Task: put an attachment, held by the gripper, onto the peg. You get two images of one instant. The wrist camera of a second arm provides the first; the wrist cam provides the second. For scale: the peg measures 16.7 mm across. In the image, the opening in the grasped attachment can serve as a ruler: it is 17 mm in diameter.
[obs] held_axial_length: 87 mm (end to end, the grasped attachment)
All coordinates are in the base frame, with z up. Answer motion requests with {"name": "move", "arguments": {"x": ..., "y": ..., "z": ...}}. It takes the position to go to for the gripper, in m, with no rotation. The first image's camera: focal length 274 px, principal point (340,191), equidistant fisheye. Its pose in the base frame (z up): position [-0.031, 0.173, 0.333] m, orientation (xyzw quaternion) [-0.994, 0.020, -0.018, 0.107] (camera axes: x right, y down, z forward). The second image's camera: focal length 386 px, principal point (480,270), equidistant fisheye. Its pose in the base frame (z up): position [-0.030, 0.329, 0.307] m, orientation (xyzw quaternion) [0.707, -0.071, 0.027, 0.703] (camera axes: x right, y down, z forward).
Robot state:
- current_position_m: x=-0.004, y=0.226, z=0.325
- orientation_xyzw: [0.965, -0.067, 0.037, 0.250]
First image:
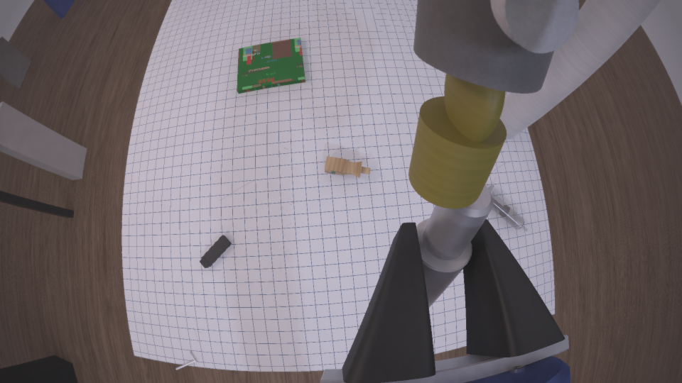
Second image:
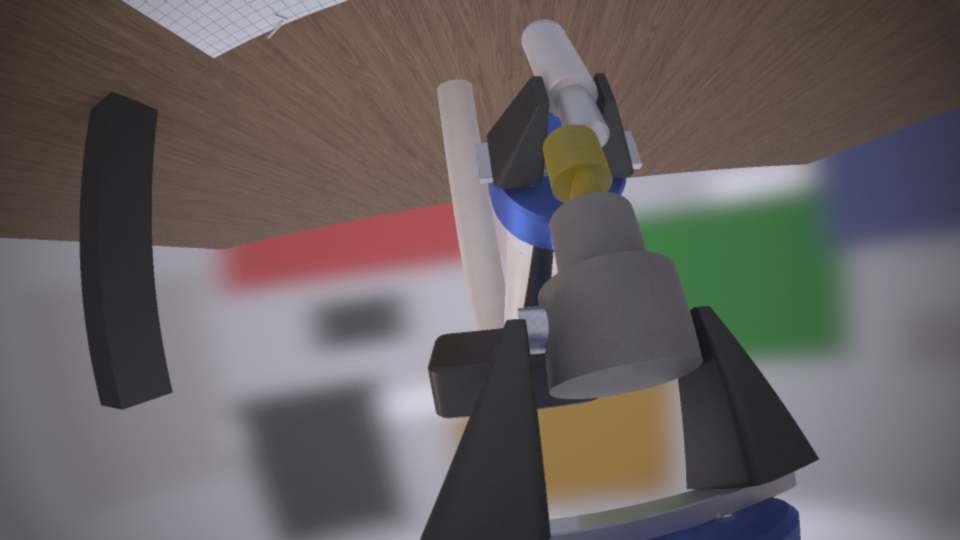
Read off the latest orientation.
[0.965, -0.067, 0.037, 0.250]
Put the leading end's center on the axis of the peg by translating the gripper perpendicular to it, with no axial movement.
{"name": "move", "arguments": {"x": 0.005, "y": 0.225, "z": 0.326}}
